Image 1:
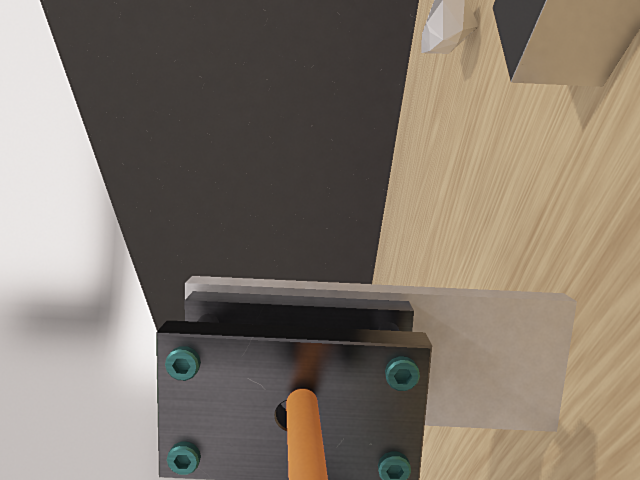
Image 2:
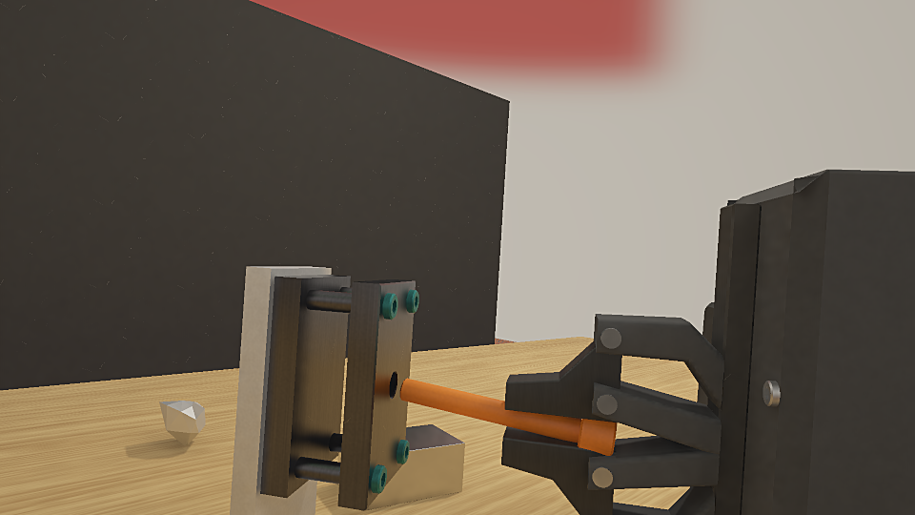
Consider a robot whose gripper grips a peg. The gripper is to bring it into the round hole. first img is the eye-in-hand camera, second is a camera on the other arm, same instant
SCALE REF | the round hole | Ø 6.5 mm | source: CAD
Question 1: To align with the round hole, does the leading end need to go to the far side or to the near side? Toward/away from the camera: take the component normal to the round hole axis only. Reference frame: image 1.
Far side
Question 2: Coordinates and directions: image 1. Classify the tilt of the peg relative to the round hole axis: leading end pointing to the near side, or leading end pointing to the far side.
Near side
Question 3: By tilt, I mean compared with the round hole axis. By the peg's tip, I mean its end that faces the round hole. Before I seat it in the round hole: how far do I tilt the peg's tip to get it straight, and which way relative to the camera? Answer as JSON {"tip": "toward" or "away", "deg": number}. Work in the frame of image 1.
{"tip": "away", "deg": 4}
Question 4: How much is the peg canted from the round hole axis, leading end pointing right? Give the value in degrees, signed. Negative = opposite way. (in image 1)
-6
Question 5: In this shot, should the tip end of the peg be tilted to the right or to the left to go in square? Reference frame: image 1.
It should be tilted to the right.
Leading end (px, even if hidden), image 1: (301, 401)
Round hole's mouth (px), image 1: (292, 415)
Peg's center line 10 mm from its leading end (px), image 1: (304, 435)
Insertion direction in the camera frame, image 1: [0.01, -0.19, 0.98]
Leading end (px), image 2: (403, 388)
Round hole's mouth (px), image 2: (393, 384)
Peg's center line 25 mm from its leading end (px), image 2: (494, 410)
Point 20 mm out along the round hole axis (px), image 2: (469, 393)
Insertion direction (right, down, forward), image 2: [-0.98, -0.06, 0.20]
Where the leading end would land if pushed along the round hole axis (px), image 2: (397, 388)
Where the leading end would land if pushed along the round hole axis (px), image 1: (302, 397)
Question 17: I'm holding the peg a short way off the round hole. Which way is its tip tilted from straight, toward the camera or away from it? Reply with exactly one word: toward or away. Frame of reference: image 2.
away
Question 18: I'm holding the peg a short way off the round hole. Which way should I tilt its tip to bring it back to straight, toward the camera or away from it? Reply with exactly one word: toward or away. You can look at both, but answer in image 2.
toward
